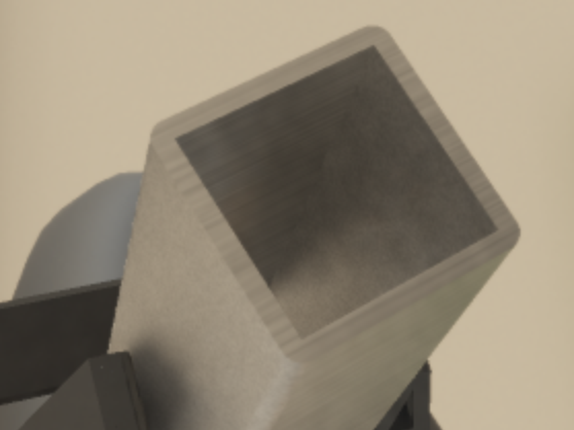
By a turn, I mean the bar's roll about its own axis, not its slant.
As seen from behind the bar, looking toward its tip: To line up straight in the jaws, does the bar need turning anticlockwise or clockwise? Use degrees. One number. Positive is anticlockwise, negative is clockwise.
+17
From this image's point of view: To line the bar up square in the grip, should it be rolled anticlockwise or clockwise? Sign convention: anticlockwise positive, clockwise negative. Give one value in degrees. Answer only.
-17
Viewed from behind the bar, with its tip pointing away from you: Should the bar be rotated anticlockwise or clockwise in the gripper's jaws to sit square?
Anticlockwise
